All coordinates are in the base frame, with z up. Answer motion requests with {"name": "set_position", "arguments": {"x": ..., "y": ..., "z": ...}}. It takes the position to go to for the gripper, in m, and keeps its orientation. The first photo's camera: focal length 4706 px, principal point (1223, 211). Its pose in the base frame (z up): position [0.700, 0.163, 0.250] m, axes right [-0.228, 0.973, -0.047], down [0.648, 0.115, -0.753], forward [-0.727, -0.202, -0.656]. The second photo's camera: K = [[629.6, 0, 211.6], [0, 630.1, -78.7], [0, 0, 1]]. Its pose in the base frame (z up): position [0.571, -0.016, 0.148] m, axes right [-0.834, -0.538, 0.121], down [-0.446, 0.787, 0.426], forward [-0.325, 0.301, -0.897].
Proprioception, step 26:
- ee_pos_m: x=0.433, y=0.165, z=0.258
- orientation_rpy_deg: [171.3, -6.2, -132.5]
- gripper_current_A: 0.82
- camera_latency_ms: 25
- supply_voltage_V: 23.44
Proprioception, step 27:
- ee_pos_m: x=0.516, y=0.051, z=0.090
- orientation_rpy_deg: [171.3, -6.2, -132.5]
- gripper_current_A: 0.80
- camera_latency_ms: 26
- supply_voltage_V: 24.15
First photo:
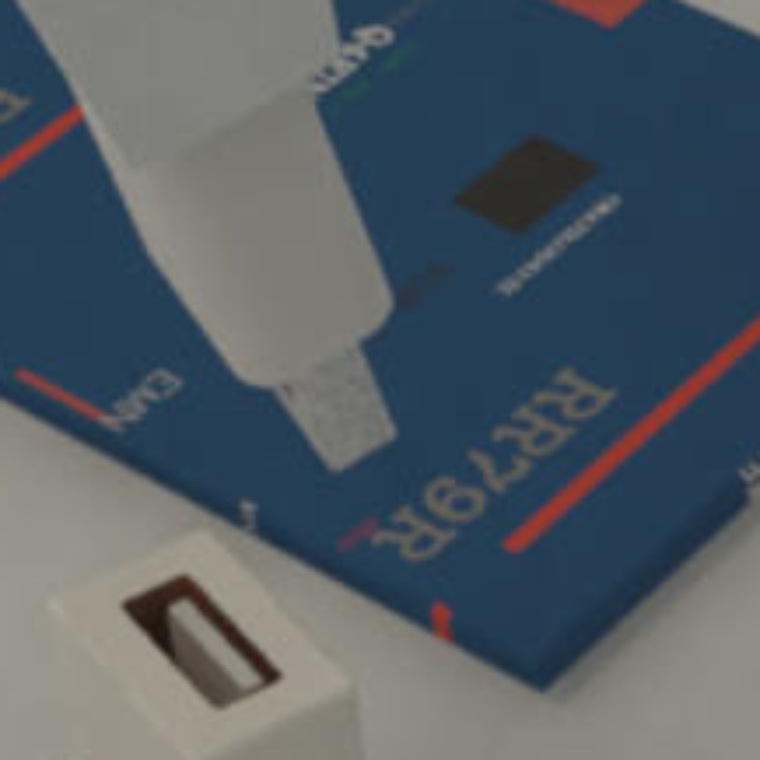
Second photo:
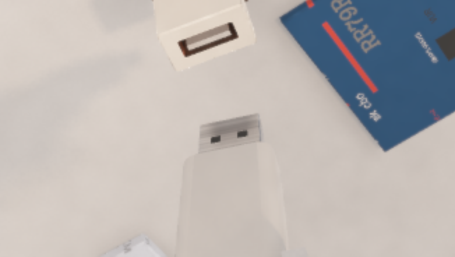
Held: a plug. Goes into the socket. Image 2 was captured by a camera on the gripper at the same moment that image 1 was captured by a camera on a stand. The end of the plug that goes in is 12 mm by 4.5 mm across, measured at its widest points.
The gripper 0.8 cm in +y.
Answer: {"name": "set_position", "arguments": {"x": 0.516, "y": 0.059, "z": 0.090}}
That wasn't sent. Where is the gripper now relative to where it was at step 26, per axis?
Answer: x=0.083, y=-0.114, z=-0.168
